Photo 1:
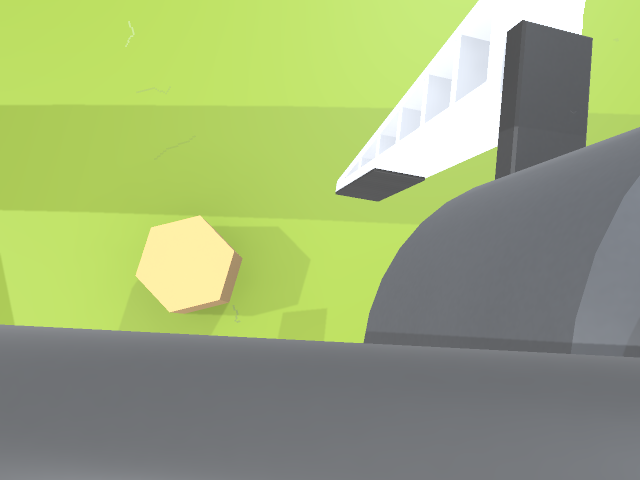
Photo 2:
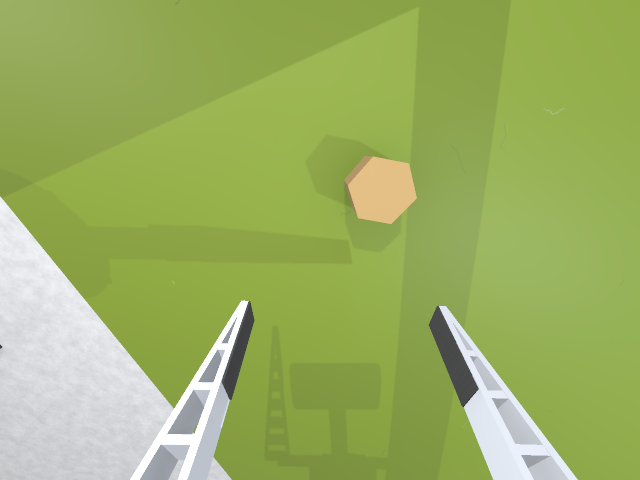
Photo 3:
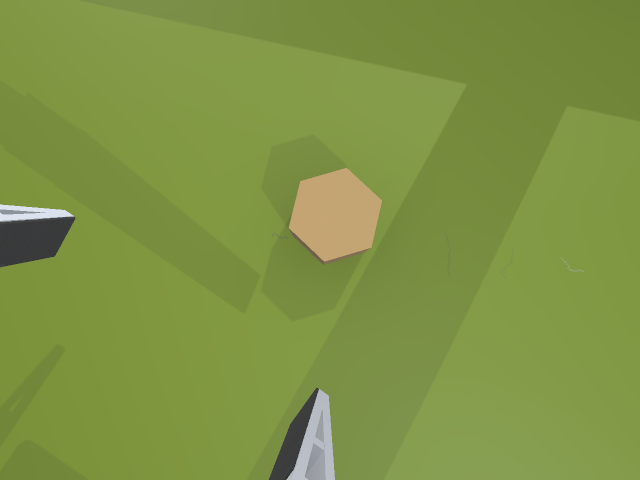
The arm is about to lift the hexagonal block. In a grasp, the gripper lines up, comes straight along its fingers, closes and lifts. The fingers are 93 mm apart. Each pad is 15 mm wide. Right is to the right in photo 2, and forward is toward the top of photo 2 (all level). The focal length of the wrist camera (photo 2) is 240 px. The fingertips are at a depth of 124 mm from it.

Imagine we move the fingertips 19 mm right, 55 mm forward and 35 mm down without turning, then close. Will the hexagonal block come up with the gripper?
Yes

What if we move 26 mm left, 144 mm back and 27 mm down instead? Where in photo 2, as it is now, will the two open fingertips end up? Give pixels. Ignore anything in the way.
[246, 436] and [359, 439]

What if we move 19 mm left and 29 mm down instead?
[236, 282] and [382, 285]
